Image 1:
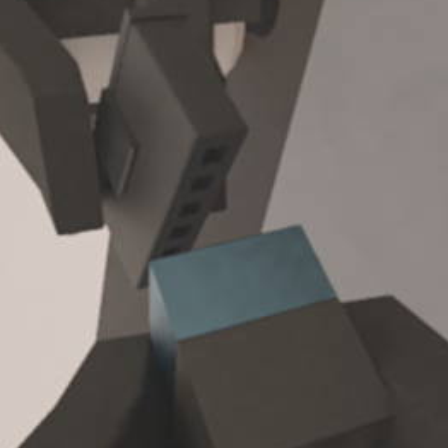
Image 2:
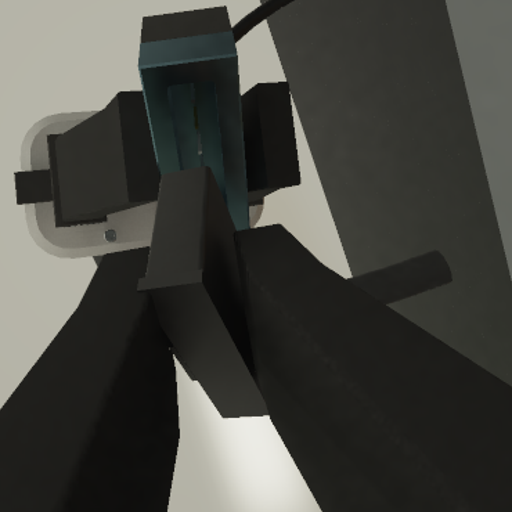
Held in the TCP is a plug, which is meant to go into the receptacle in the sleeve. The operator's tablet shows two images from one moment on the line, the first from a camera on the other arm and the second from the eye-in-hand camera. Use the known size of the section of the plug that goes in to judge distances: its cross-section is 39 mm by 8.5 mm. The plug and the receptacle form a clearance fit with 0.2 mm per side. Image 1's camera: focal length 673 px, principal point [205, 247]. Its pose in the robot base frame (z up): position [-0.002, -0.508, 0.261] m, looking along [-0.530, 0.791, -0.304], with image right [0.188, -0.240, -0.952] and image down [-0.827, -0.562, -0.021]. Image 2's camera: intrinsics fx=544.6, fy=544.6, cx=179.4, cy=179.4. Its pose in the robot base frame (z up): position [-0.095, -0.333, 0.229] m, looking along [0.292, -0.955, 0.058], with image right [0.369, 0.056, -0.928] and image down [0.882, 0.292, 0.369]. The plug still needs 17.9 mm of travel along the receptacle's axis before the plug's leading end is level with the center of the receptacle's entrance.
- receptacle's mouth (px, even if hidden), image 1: [210, 339]
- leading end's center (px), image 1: [185, 220]
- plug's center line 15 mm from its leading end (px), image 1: [146, 146]
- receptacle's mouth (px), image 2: [202, 168]
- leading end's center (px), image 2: [218, 243]
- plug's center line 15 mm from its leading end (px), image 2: [215, 315]
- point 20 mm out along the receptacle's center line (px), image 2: [207, 236]
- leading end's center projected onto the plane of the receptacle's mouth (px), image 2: [212, 183]
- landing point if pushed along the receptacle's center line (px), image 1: [225, 321]
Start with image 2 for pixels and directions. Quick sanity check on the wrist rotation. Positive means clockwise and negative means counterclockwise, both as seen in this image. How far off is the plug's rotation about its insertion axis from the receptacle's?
-12°
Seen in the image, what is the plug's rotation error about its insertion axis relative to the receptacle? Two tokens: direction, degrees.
anticlockwise 12
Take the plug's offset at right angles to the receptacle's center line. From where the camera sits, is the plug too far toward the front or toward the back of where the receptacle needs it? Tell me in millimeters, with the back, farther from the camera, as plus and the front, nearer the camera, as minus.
+4 mm
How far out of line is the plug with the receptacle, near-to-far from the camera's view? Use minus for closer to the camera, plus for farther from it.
+4 mm
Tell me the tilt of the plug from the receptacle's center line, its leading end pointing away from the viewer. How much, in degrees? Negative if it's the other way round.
-6
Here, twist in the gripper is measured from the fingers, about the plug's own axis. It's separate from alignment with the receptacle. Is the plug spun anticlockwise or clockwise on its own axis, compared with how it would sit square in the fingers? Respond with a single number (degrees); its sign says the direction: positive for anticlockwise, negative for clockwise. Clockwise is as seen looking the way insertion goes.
12
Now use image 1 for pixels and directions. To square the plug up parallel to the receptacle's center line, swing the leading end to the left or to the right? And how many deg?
5° left
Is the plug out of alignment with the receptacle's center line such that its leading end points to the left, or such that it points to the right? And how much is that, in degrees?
5° right
